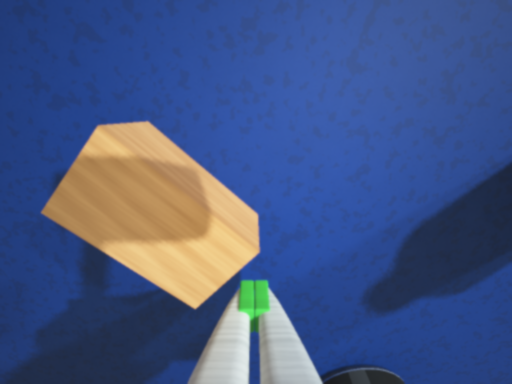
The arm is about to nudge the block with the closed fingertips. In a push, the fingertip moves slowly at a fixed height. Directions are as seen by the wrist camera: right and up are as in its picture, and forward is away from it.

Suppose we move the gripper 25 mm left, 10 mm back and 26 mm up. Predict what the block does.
It slides along with almost no turn.

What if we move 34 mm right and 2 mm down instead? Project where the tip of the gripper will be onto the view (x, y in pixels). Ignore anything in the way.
(320, 294)

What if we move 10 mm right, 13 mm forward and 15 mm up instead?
(272, 253)
